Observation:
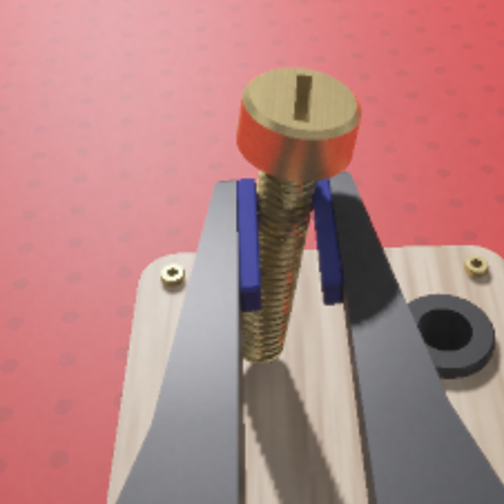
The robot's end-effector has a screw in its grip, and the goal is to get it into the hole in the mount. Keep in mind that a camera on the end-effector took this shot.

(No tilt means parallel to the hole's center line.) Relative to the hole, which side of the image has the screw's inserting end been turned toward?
Left
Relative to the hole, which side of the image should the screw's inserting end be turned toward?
Right
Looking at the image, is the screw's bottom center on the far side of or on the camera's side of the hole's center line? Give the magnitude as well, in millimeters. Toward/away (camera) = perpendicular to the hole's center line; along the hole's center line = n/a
5 mm to the camera's side
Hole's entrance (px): (444, 329)
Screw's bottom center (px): (257, 344)
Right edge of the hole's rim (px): (472, 330)
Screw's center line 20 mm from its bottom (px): (276, 242)
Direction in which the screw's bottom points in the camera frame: [-0.15, 0.86, 0.49]
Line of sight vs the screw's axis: 42 degrees
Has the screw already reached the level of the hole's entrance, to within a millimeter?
Yes
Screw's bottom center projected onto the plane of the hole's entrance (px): (257, 347)
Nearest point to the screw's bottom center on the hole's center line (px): (445, 326)
